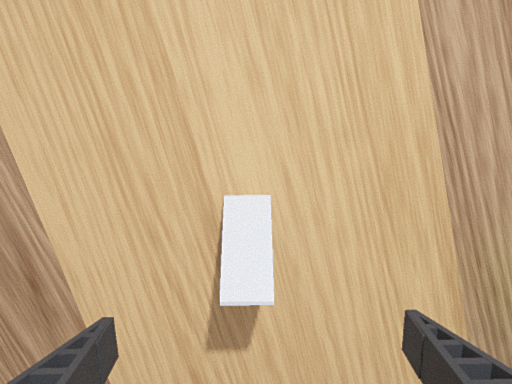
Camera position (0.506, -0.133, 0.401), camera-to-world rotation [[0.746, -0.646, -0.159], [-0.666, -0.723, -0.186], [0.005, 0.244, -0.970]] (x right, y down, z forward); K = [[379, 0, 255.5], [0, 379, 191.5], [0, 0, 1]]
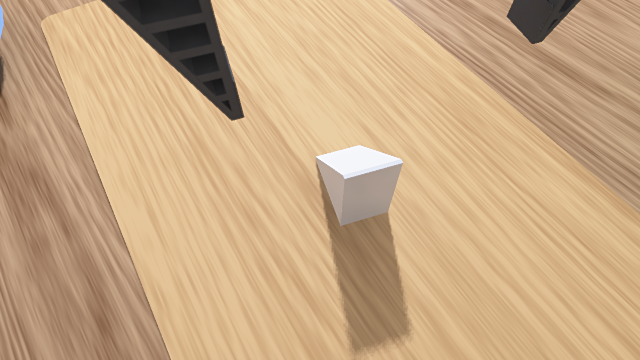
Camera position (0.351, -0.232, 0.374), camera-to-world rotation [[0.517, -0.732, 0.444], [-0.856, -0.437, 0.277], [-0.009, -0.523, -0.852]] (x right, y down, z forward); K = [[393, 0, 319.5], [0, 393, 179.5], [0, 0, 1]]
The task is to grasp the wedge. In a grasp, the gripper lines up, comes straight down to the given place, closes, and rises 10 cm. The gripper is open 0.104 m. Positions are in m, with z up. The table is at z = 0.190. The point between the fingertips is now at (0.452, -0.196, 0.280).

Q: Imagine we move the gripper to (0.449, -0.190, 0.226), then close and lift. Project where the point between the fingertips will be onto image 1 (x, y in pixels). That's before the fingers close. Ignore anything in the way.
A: (245, 262)

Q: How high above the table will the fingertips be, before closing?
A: 0.036 m

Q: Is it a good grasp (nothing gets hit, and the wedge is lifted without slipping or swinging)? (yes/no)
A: yes

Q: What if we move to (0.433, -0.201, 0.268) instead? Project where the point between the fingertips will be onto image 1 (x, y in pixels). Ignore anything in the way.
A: (230, 351)

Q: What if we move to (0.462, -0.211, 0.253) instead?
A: (298, 305)
